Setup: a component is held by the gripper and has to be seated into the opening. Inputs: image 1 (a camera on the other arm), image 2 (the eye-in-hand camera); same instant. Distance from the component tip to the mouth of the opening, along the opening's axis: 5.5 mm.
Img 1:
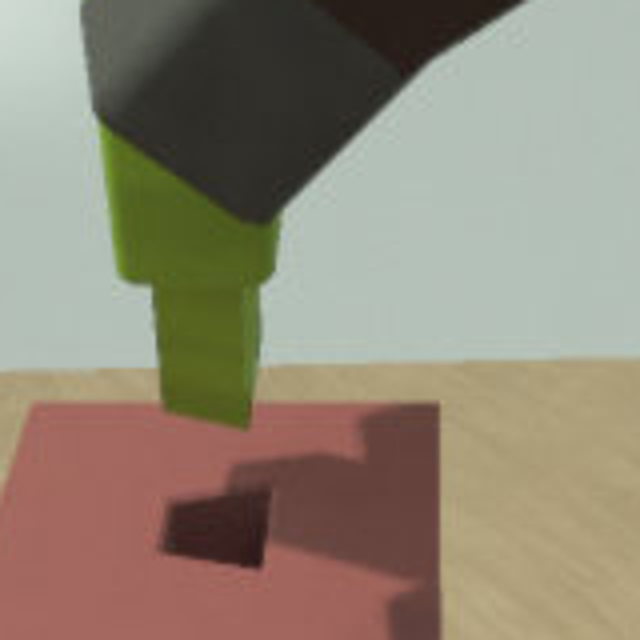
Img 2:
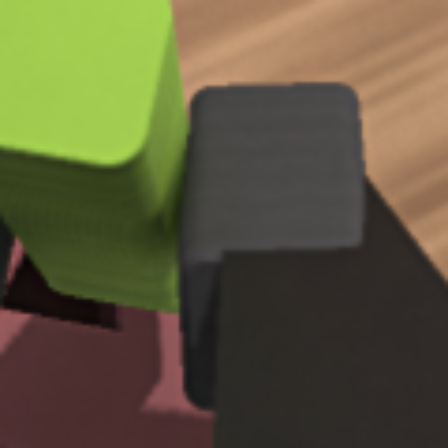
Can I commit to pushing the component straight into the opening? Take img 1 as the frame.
Not yet. Swing the component's back end 12° to the far side, pivoting on its tip. Shift the component 3.8 mm to the near side. Then guide it straight in.
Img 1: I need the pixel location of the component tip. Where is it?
[212, 384]
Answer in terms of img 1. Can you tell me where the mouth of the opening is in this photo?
[217, 524]
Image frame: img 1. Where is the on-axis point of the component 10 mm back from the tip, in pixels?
[199, 209]
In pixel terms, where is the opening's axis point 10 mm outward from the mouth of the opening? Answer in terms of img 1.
[206, 333]
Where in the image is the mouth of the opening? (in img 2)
[63, 280]
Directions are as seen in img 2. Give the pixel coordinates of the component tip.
[135, 272]
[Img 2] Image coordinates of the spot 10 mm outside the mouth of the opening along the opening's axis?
[79, 250]
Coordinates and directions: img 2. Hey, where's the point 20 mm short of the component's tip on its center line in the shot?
[104, 192]
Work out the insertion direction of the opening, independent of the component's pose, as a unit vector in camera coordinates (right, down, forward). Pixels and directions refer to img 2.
[-0.22, 0.32, 0.92]
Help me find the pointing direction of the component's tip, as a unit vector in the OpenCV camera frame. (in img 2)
[-0.01, 0.35, 0.94]
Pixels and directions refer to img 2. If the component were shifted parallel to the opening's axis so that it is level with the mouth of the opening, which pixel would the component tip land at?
[124, 287]
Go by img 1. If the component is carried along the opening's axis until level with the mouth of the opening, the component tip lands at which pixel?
[217, 484]
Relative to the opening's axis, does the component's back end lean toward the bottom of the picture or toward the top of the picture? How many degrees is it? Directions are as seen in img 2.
1° up
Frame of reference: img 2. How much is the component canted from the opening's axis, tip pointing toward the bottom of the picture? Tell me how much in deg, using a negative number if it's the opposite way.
1
